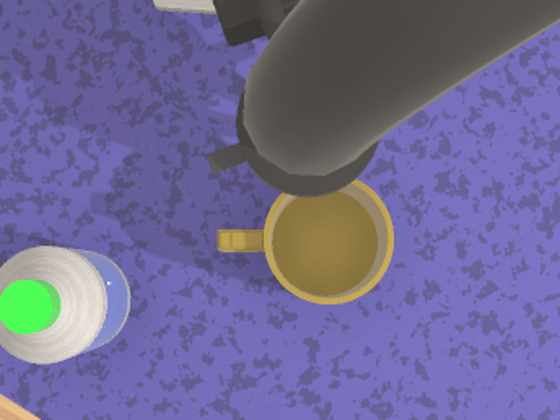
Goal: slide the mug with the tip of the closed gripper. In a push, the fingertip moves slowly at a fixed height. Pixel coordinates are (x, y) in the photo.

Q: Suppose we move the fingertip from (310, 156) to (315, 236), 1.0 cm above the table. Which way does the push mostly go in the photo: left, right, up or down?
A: down

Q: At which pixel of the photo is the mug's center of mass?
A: (316, 240)

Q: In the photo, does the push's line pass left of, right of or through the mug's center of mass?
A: Through it

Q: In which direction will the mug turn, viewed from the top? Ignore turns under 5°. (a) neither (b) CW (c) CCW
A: a
